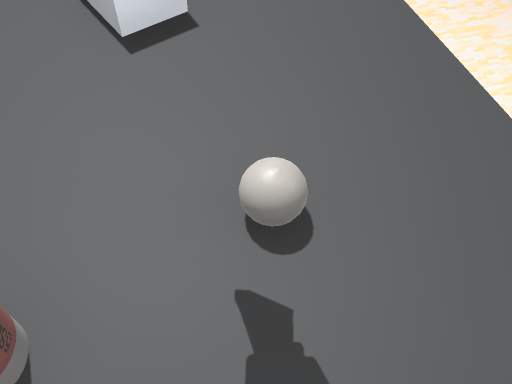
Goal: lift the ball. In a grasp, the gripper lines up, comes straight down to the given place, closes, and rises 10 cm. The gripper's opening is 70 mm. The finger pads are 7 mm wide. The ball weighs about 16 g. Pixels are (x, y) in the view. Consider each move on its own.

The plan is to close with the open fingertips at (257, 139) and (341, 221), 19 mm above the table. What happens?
A finger catches its edge, and pushes it aside.

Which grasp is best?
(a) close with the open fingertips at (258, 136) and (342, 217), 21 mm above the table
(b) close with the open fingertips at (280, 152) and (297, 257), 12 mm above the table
(b)

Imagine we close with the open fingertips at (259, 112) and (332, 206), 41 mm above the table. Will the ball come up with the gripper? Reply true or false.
false

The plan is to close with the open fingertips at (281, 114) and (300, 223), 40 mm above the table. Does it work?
No.

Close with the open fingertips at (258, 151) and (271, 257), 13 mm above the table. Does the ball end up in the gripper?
Yes.

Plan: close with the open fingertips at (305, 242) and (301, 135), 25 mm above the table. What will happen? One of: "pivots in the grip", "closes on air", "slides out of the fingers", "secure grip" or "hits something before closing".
slides out of the fingers
